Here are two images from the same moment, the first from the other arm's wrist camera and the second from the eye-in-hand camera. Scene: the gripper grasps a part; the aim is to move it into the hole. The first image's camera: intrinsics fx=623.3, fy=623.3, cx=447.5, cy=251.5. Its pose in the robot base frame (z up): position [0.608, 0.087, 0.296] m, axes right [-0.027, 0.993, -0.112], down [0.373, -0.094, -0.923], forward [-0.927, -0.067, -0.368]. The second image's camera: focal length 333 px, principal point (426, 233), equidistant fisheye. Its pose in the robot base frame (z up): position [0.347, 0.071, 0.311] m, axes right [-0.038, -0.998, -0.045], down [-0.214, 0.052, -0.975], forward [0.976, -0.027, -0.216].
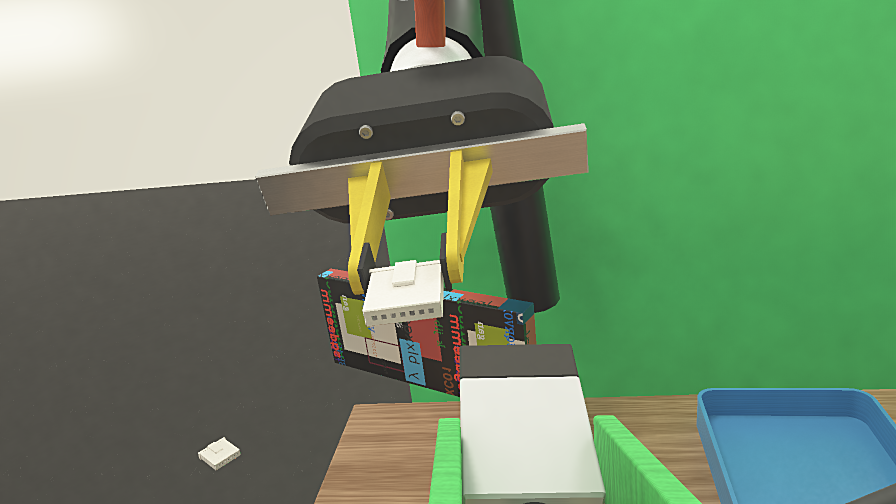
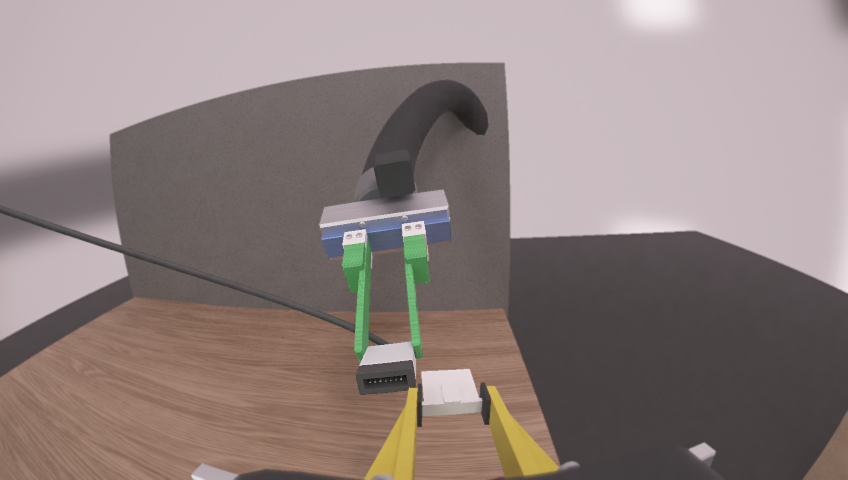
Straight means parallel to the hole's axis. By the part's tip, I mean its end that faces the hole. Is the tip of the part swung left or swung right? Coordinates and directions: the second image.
It's swung left.
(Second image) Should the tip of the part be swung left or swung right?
It should be swung right.
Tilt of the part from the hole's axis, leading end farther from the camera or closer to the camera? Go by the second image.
closer
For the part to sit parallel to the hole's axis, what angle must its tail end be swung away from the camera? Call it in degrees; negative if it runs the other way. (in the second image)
-10
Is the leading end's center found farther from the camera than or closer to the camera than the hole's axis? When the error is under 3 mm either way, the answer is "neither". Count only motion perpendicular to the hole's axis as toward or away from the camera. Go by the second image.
closer
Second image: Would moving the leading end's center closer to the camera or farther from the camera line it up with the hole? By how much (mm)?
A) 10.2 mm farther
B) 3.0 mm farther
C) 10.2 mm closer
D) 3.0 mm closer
A
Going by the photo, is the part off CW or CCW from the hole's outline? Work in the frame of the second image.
It's off 7° CW.
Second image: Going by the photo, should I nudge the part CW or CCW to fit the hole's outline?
Nudge it 7° CCW.
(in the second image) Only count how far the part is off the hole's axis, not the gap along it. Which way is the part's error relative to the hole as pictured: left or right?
Right
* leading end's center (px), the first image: (402, 314)
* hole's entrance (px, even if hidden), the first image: (514, 361)
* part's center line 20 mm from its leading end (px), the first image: (407, 278)
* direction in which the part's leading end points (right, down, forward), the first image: [0.00, 0.42, -0.91]
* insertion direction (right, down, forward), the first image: [0.00, 0.57, -0.82]
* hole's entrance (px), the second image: (385, 382)
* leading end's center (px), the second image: (445, 374)
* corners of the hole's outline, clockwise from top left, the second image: (362, 379), (406, 374), (408, 384), (364, 389)
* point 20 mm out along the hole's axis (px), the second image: (381, 401)
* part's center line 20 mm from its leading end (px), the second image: (451, 402)
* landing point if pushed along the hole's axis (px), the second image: (443, 364)
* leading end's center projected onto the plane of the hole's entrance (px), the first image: (399, 347)
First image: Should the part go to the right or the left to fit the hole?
It should go to the right.
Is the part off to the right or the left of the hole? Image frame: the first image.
It's off to the left.
